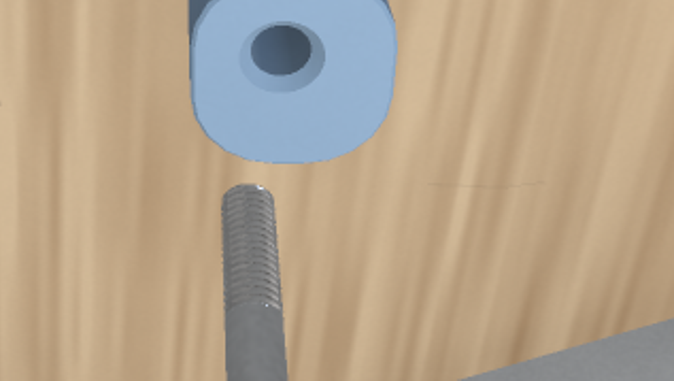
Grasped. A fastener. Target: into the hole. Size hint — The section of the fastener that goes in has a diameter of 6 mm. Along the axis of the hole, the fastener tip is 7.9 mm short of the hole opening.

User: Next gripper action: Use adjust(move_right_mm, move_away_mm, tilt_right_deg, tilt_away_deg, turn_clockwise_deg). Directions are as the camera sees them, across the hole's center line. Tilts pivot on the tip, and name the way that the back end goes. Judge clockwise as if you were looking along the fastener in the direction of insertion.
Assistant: adjust(5.7, -13.1, 2, -5, 0)

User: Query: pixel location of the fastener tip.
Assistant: x=247, y=201

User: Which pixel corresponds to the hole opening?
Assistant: x=282, y=57

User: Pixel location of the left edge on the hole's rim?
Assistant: x=251, y=60

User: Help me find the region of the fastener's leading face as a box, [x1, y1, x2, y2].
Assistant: [221, 182, 273, 219]

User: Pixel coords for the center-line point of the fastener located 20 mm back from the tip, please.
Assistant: x=255, y=358

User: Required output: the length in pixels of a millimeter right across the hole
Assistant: 9.0

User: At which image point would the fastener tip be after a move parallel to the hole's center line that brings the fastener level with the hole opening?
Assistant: x=243, y=154

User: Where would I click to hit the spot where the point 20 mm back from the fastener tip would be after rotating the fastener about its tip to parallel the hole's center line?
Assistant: x=260, y=346

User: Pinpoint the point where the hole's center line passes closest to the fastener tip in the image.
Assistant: x=288, y=100
